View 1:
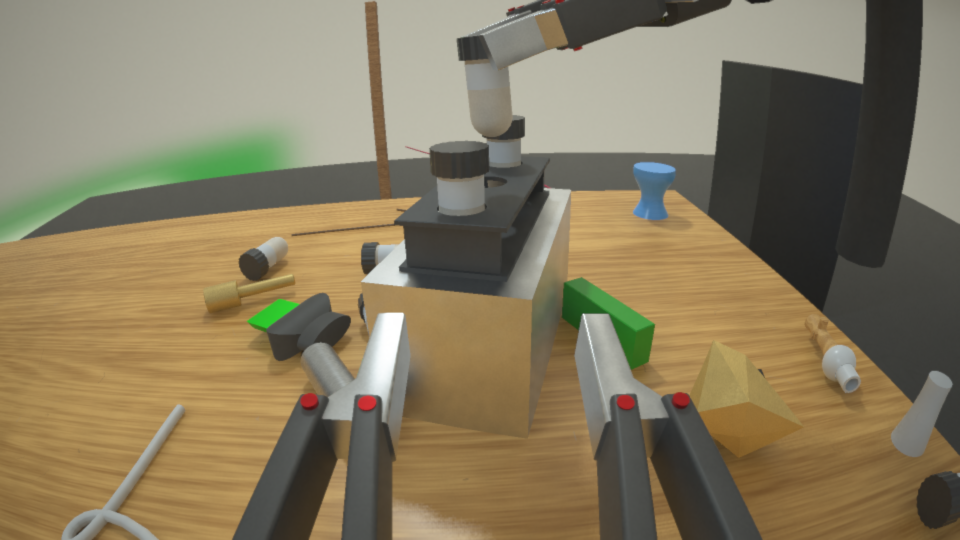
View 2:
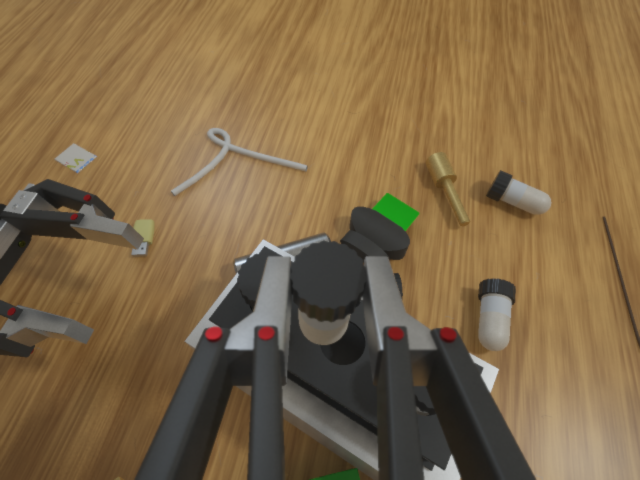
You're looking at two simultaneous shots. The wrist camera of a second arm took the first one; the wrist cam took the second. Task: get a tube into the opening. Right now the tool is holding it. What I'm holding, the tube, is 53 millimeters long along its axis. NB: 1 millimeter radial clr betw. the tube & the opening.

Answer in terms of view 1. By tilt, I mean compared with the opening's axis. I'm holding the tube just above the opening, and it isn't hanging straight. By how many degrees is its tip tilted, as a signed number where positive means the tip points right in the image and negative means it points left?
4°
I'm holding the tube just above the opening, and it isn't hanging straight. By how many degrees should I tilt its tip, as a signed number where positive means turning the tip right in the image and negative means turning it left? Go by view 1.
-4°
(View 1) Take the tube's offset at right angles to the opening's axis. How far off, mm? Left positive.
-5 mm
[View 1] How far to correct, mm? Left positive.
5 mm
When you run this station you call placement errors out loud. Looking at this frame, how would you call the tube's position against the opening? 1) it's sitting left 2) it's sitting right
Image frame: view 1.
2
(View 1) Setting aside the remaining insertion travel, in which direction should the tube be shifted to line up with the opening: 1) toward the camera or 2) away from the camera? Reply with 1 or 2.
2
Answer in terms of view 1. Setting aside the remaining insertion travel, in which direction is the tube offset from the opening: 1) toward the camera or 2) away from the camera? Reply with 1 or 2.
1
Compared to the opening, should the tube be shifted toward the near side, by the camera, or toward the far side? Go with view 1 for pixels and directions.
Toward the far side, 10 mm.
